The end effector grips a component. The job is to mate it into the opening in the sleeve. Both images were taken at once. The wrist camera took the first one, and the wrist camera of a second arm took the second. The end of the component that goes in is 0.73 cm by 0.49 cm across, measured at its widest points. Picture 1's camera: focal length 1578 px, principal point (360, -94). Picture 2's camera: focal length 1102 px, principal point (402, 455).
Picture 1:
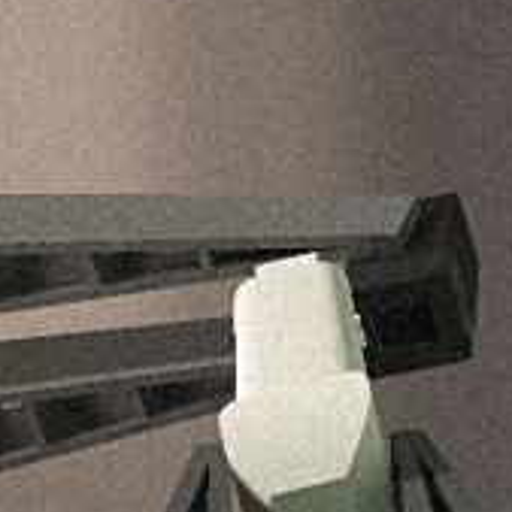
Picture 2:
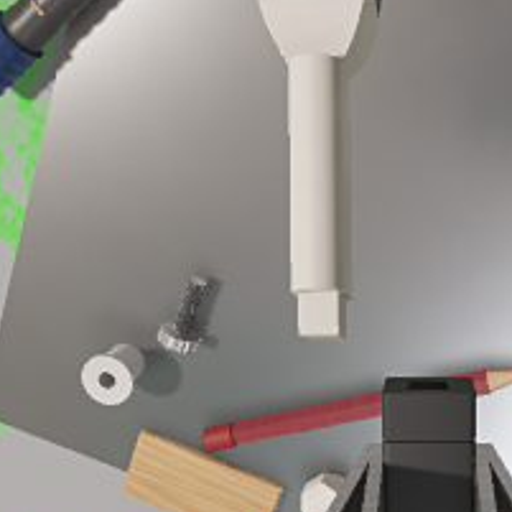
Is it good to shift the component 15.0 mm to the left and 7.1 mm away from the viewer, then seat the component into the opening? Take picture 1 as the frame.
Not yet. That move goes the wrong way. Tilt the component's tail end 10° to the left and 6° away from the viewer, pivoting on its leading end. Twist it 4° anticlockwise, as seen from its tail end. Move the component 15.0 mm to the right and 7.1 mm away from the viewer. Then guide it straight in.
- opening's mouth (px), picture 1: (404, 327)
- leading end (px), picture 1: (290, 276)
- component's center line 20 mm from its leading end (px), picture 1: (298, 354)
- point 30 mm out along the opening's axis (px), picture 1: (381, 469)
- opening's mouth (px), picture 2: (429, 384)
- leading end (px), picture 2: (323, 337)
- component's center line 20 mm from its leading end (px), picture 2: (321, 179)
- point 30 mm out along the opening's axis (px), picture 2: (428, 157)
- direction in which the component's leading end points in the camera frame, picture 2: [0.01, 1.00, 0.01]
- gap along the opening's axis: 7.6 mm
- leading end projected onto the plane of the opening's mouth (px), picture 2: (324, 397)
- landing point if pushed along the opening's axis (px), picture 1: (299, 247)
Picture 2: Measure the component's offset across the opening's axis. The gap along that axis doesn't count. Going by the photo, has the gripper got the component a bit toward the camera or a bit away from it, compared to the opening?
A bit toward the camera, 9.2 mm.
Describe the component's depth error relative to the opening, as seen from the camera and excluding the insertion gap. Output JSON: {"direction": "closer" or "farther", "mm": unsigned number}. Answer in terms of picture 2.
{"direction": "closer", "mm": 9.2}
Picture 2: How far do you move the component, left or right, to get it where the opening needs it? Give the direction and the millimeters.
13.9 mm right
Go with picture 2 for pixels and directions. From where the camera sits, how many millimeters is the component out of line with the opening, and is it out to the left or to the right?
13.9 mm, to the left
